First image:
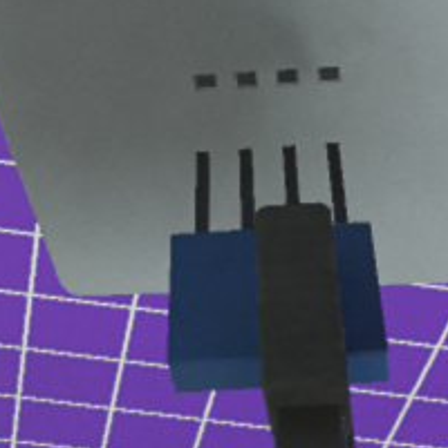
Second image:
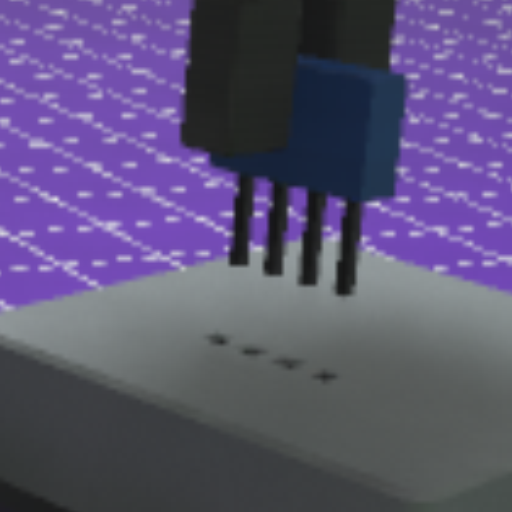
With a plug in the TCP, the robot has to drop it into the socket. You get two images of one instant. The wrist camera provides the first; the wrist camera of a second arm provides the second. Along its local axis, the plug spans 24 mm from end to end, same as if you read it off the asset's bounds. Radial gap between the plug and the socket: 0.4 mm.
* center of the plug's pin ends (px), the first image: (267, 151)
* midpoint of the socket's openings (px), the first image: (266, 79)
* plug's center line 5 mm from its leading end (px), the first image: (269, 190)
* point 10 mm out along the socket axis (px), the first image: (267, 149)
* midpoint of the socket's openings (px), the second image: (269, 356)
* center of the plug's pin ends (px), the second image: (289, 279)
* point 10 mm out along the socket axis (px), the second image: (278, 271)
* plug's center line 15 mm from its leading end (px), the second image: (303, 147)
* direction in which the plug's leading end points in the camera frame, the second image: [-0.06, 0.96, 0.27]
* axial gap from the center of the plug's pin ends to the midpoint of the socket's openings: 8.8 mm
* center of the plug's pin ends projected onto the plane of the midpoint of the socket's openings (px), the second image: (282, 353)
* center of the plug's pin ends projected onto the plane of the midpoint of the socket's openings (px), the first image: (266, 89)

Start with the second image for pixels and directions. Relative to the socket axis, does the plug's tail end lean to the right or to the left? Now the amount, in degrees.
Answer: 0°

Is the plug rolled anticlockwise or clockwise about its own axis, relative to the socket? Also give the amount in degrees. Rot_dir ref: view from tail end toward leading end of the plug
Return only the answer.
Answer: 1° clockwise

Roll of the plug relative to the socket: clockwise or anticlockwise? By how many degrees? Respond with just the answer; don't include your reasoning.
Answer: 1° clockwise

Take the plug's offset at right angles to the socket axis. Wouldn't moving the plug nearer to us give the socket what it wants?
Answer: Yes

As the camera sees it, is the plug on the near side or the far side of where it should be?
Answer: the far side

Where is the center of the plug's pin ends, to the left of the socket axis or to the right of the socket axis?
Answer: right

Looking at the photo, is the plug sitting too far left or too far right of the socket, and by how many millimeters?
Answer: Too far right, 1.4 mm

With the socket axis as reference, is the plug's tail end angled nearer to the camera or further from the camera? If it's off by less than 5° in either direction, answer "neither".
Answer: neither
